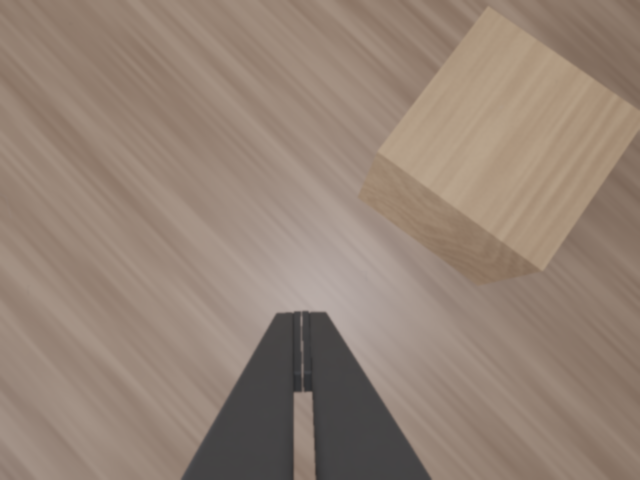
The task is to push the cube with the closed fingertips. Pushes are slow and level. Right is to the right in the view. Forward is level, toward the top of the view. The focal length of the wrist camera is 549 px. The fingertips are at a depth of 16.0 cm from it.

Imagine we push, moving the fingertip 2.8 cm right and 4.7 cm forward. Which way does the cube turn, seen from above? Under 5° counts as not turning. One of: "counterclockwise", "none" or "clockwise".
clockwise
